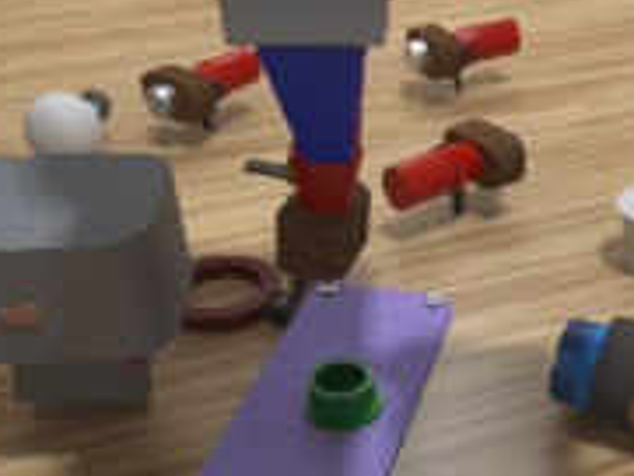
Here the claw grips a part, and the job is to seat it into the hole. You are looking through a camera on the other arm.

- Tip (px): (322, 273)
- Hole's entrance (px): (340, 377)
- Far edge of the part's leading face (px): (321, 261)
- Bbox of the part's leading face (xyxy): [299, 261, 345, 285]
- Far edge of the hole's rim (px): (338, 362)
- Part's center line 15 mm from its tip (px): (324, 212)
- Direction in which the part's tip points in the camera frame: [-0.10, 0.76, 0.64]
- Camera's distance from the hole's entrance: 23.8 cm
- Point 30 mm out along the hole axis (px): (329, 271)
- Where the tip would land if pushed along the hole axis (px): (332, 371)

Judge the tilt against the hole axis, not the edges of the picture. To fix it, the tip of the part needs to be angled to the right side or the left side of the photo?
It needs to be angled to the right side.

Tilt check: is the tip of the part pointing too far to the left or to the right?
left

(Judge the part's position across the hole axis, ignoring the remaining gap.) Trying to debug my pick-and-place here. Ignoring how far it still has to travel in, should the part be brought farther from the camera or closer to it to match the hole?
Closer

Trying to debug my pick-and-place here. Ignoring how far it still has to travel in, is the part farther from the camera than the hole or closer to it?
Farther
